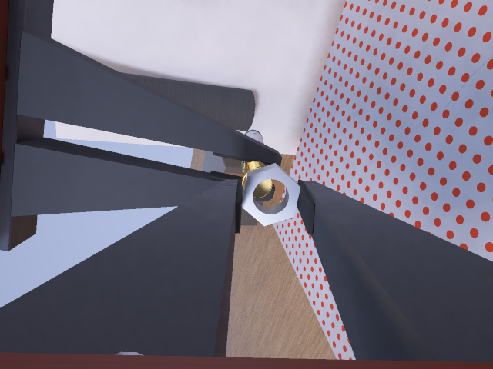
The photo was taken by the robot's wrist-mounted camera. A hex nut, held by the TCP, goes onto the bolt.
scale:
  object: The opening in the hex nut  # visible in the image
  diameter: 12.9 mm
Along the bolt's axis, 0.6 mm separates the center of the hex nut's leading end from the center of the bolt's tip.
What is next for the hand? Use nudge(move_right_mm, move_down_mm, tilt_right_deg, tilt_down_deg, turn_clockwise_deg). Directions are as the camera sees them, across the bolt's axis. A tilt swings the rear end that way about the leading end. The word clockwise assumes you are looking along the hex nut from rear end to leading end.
nudge(-4.5, -2.7, 0, 3, 0)
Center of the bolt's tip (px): (257,183)
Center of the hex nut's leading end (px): (269,190)
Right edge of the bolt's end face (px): (272,183)
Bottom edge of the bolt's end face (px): (257,198)
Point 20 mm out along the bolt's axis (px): (258,198)
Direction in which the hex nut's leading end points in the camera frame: [0.00, -0.19, 0.98]
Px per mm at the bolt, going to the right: 2.6
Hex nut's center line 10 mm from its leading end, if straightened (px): (270,198)
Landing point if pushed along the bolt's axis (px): (269,190)
